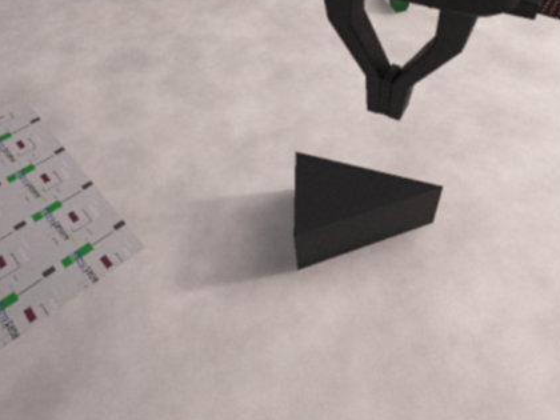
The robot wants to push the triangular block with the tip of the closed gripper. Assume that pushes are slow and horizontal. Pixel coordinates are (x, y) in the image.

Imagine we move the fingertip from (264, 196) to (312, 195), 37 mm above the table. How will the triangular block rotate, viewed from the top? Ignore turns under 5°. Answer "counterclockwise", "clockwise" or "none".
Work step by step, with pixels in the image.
In the image, it goes mostly right.
The center of mass is at (343, 208). Projected to the push's height, it's at (343, 194).
The push's line passes through the center of mass.
Pushing right, through the center of mass, slides it with almost no turn.
Answer: none
